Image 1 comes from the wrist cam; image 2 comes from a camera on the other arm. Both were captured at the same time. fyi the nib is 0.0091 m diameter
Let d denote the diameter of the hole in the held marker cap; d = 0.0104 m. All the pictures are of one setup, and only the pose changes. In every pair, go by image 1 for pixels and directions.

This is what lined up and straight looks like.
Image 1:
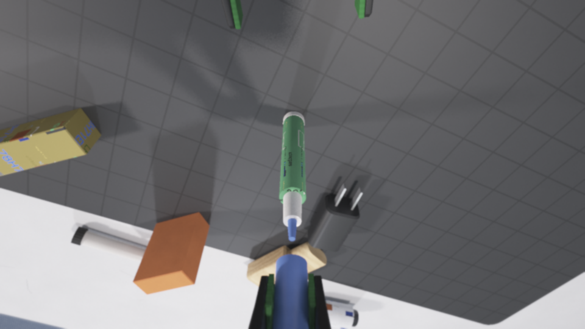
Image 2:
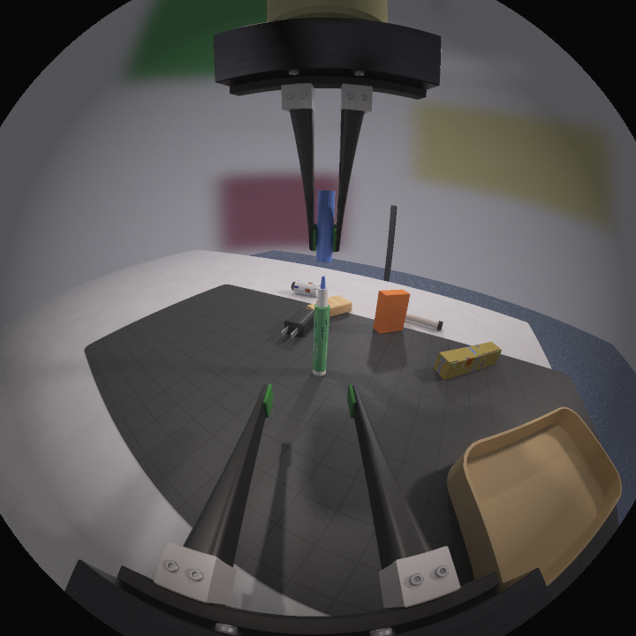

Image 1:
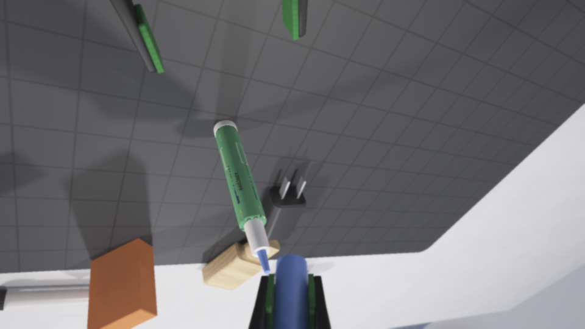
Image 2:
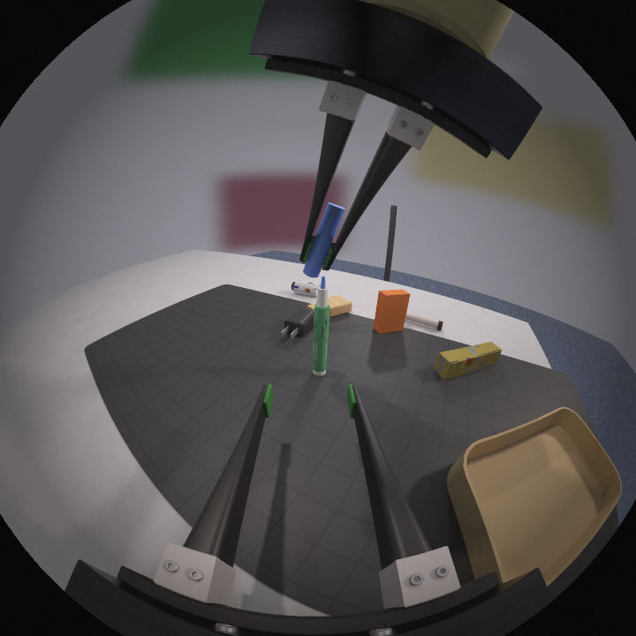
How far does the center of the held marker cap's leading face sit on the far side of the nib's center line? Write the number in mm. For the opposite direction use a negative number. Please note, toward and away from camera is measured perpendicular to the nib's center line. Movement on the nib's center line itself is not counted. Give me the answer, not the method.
-8.7
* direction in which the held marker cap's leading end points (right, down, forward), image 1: [0.00, -0.63, 0.77]
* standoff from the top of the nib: 4.4 mm

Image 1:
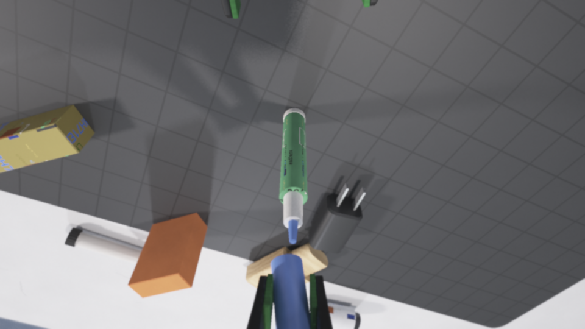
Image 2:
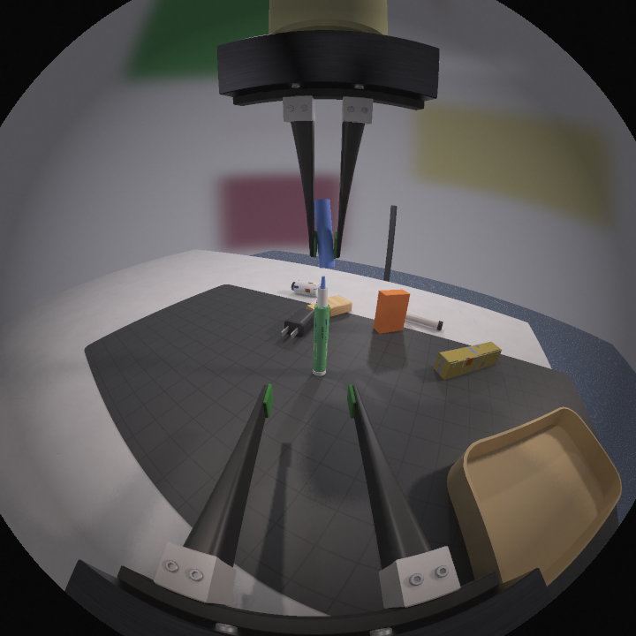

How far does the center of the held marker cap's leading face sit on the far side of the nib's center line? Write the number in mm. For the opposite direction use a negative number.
4.6
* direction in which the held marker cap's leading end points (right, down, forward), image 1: [-0.12, -0.72, 0.68]
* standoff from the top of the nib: 6.8 mm

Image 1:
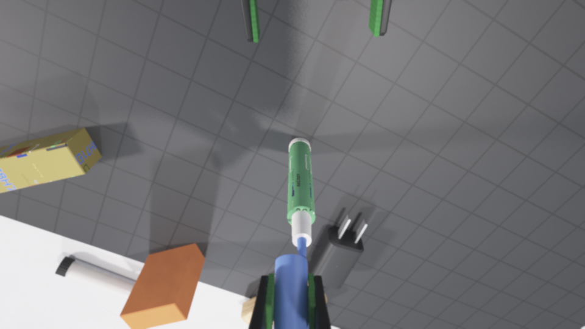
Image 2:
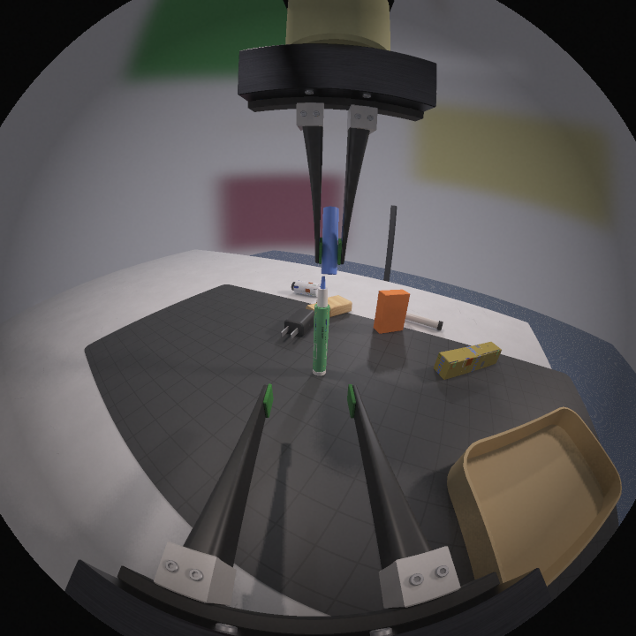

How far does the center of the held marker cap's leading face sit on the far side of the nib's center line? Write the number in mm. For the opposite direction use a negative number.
-0.2
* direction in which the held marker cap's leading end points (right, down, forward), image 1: [-0.01, -0.76, 0.65]
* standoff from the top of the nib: 2.0 mm

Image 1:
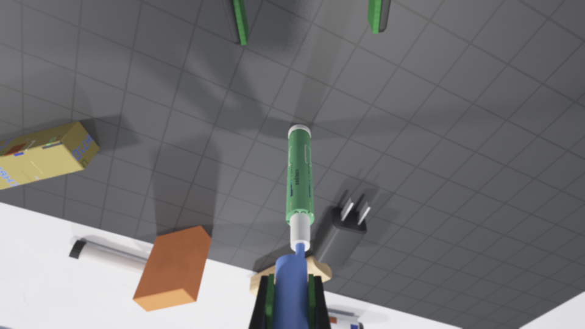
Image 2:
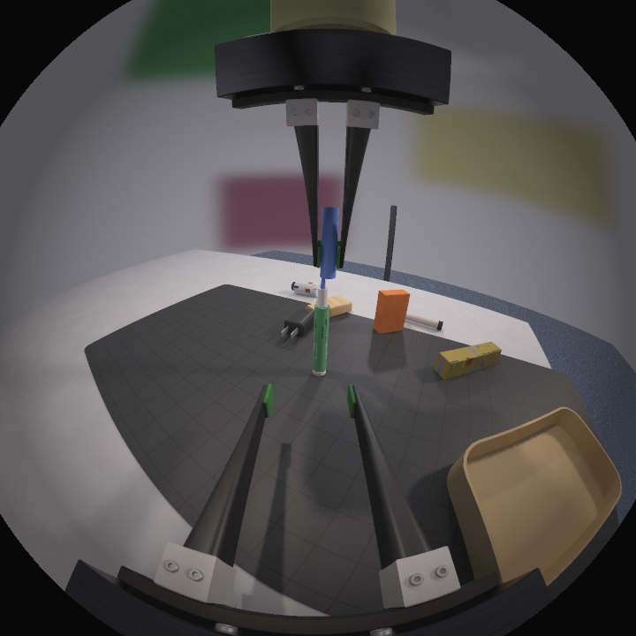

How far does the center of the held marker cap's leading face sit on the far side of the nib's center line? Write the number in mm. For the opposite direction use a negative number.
-1.8
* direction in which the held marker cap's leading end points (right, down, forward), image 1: [0.00, -0.63, 0.77]
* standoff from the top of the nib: 0.2 mm

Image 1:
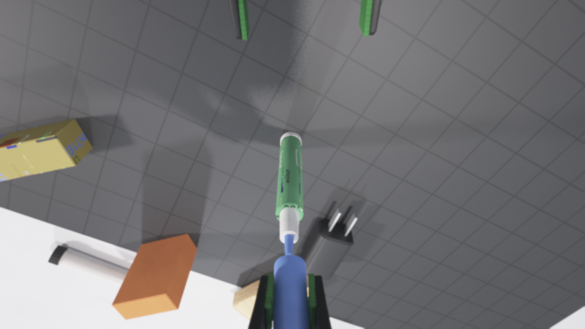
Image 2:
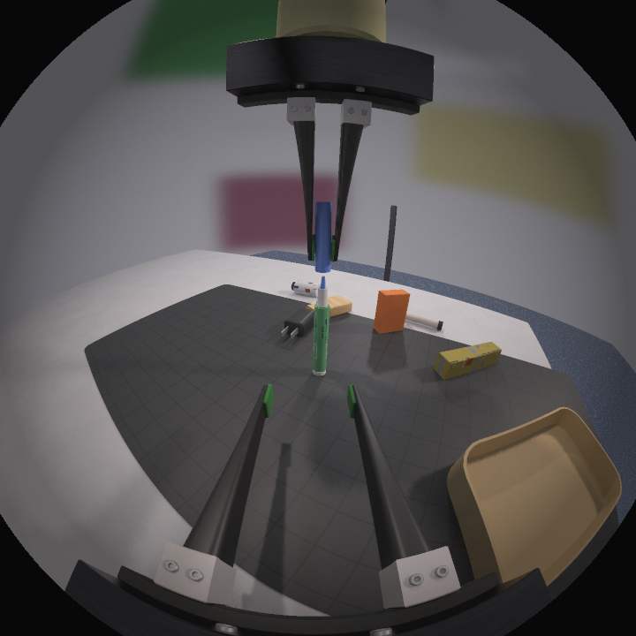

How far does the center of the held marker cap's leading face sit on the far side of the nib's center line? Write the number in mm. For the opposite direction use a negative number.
1.7
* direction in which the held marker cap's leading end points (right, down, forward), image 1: [-0.03, -0.54, 0.84]
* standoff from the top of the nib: 4.2 mm
